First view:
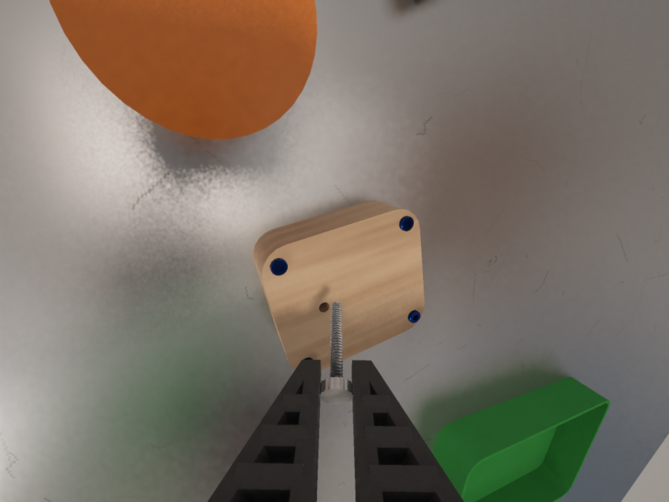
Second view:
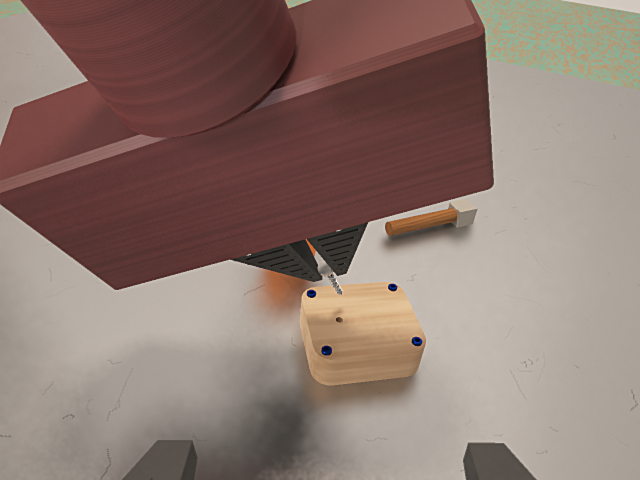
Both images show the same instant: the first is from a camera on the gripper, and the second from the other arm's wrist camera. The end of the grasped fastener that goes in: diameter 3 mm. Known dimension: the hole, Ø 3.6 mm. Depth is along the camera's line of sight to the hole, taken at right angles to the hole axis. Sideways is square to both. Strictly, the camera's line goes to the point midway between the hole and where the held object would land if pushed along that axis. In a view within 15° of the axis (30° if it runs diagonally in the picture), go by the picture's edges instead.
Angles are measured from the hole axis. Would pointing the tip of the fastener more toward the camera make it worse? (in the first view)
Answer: Yes
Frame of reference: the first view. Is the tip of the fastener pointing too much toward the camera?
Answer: Yes
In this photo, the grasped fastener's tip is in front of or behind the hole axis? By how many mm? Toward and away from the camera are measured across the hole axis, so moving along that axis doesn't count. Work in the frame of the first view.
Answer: 6.3 mm in front
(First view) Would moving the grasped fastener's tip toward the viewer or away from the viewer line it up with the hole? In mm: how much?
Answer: 6.3 mm away
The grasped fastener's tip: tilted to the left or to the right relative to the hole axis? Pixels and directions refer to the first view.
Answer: Right
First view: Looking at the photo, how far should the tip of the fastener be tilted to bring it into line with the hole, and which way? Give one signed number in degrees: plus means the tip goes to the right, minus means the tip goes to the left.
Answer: -28.8°
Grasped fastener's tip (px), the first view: (336, 304)
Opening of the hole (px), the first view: (324, 307)
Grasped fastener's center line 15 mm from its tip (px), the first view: (336, 353)
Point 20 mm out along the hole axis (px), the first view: (351, 344)
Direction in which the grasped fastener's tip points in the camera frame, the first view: [0.02, -0.62, 0.79]
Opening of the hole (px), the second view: (339, 319)
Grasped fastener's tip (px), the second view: (340, 292)
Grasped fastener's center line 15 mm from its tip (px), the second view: (331, 277)
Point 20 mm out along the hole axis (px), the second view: (343, 289)
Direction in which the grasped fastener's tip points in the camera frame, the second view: [0.30, 0.53, 0.79]
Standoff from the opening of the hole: 11.2 mm
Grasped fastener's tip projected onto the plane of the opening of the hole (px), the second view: (337, 309)
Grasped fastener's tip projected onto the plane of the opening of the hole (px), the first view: (322, 287)
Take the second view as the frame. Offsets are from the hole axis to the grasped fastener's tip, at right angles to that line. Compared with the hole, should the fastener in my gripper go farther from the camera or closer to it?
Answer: It should go closer to the camera.
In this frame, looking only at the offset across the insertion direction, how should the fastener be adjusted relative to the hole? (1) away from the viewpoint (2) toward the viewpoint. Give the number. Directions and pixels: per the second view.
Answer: 2
